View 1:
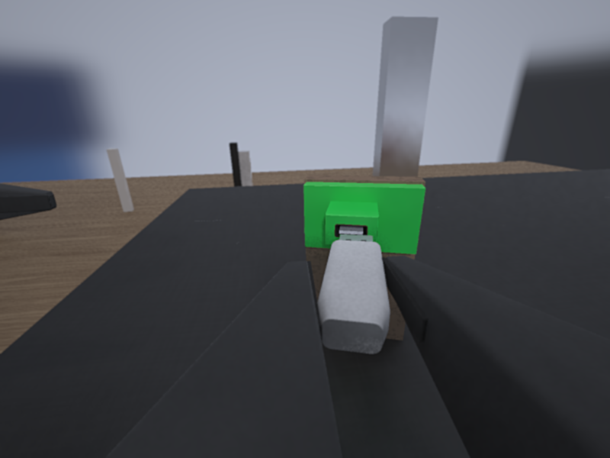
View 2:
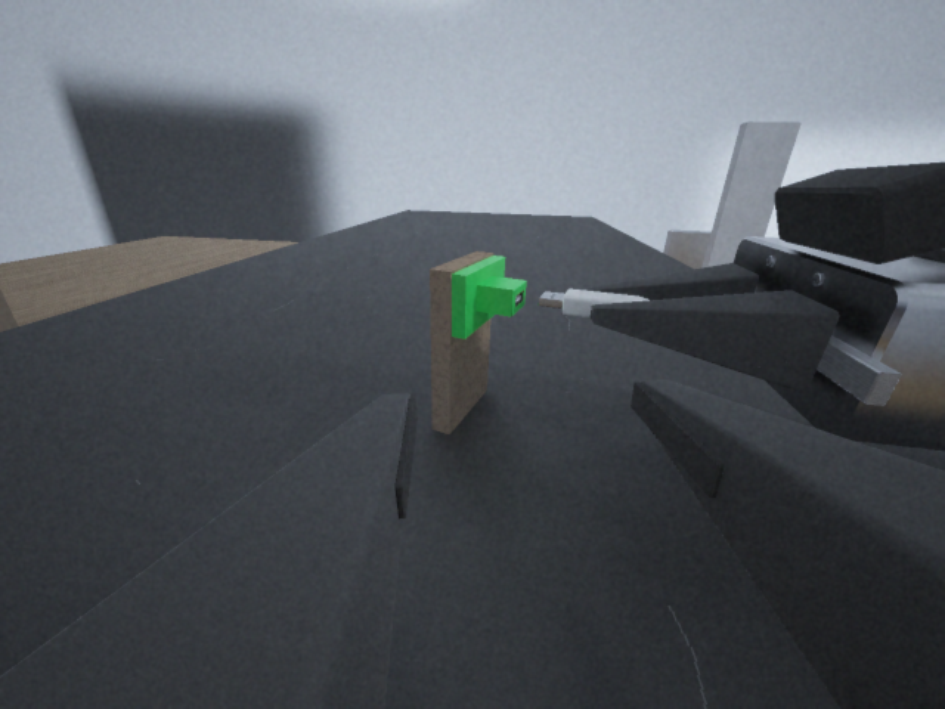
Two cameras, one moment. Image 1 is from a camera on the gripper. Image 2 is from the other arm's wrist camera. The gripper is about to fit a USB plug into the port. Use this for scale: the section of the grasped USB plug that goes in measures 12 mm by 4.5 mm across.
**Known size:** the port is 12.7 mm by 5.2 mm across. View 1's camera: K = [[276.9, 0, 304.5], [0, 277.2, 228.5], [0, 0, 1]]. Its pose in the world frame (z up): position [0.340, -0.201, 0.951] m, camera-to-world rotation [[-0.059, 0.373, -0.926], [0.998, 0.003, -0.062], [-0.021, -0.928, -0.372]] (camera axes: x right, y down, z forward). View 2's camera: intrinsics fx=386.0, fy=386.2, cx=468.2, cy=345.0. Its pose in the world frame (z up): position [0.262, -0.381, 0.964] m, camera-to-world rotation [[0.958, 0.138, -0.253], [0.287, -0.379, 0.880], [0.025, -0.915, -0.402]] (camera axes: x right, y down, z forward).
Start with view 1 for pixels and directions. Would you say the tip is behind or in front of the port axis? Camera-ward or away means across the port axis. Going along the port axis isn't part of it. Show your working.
View 1: tip at [356, 240], port at [350, 231]
View 2: tip at [541, 298], port at [519, 298]
Let g be the gap along the axis, d the offset away from view 1's camera, and s the offset to the right in view 1
s ≈ 2.3 mm
In view 1 it looks 3.1 mm out along the axis: 0.38 g + 0.92 d - 0.02 s = 3.1
In view 2 it looks 11.0 mm out along the axis: 0.96 g + 0.07 d + 0.26 s = 11.0
Solving: g = 10.9 mm, d = -1.1 mm
=> in front
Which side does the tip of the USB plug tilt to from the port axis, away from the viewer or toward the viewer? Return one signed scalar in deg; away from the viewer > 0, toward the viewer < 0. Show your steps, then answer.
Tip at [356, 240]
50 mm back along its center line: [351, 333]
If it were straight, that would be at [348, 337]
The difference has a component of 4.3 px toward the viewer
At about 3.76 px/mm, that's 4.3 / 3.76 = 1.1 mm
Its rear end leans asin(1.1 / 50) = 1° that way, so its tip points away from the viewer
=> 1
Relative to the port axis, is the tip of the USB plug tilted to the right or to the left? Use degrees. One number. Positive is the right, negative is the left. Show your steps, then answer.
Tip at [356, 240]
50 mm back along its center line: [351, 333]
If it were straight, that would be at [348, 337]
The difference has a component of 2.3 px to the right
At about 4.9 px/mm, that's 2.3 / 4.9 = 0.5 mm
Its rear end leans asin(0.5 / 50) = 1° that way, so its tip points to the left
=> -1
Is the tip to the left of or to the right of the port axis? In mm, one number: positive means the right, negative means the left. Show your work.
Tip at [356, 240], port at [350, 231]
Gap along the axis ≈ 10.9 mm
Pushed straight in, it lands at [356, 229]
Its miss has a component of 5.7 px to the right
Scale that way ≈ 2.47 px/mm
Offset = 5.7 / 2.47 = 2.3 mm
=> 2.3
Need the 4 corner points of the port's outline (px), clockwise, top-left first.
[335, 224], [367, 226], [366, 238], [335, 236]
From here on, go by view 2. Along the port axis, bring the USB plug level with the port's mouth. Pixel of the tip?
[521, 295]
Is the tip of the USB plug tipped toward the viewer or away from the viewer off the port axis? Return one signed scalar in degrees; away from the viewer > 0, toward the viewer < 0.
0
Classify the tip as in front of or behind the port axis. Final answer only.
behind
